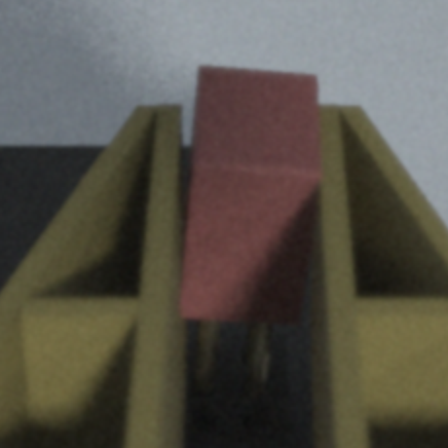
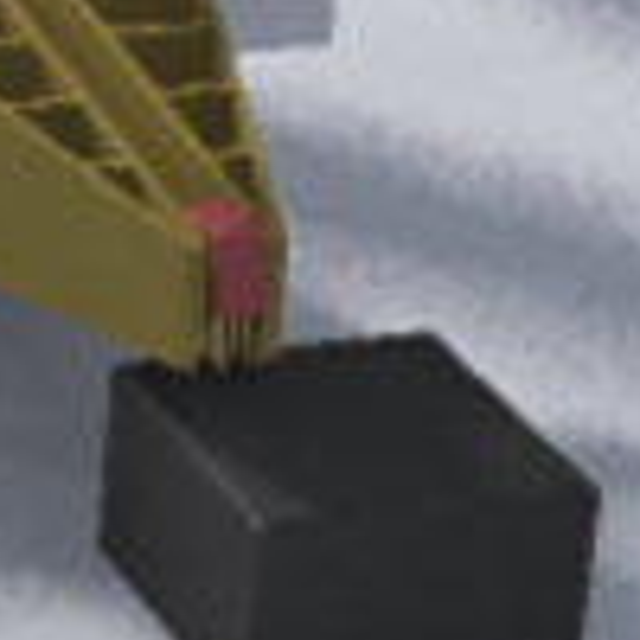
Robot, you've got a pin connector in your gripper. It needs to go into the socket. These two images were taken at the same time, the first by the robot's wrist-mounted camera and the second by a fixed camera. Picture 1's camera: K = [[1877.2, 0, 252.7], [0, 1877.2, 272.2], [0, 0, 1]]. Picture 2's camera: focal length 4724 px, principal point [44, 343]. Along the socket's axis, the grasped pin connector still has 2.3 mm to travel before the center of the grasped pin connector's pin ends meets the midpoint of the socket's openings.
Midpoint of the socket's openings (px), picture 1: [229, 386]
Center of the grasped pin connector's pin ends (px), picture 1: [229, 355]
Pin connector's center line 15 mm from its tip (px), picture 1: [249, 186]
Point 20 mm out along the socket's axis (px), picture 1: [226, 152]
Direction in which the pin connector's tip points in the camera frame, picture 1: [-0.10, 0.77, 0.63]
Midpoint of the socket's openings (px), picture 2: [222, 366]
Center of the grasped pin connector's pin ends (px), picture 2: [225, 354]
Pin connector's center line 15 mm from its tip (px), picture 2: [223, 255]
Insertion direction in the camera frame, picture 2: [-0.07, 0.90, 0.42]
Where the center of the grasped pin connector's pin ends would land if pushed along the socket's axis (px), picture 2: [224, 369]
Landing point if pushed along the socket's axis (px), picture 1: [229, 379]
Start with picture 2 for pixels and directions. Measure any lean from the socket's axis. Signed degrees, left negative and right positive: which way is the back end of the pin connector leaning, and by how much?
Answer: -6°
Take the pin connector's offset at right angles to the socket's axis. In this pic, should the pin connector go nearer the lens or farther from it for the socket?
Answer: Farther
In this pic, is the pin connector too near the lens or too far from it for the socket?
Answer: Too near
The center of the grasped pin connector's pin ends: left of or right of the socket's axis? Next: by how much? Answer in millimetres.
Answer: 0.3 mm right
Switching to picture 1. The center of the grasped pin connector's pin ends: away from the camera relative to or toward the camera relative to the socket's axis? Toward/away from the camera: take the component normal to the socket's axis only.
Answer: Away
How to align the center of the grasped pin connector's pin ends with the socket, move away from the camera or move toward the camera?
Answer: Toward
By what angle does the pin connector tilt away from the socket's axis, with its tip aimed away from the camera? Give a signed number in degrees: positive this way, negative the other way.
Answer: 2
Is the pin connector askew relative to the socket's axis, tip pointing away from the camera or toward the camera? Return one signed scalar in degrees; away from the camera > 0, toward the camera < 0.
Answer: 2
